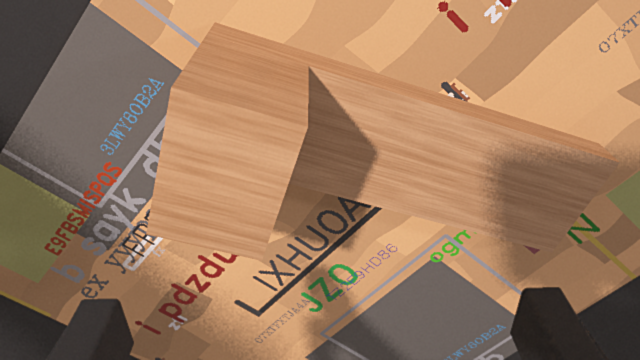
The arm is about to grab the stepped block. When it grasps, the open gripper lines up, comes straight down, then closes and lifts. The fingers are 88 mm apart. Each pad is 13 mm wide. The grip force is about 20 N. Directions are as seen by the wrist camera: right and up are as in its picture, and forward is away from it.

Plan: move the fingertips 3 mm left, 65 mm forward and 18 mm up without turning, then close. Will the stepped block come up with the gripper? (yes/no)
no

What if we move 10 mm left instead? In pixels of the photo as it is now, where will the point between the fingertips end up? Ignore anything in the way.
(275, 316)

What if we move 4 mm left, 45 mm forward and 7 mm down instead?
(308, 299)

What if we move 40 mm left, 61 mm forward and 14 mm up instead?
(208, 229)

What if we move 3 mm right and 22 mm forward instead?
(332, 293)
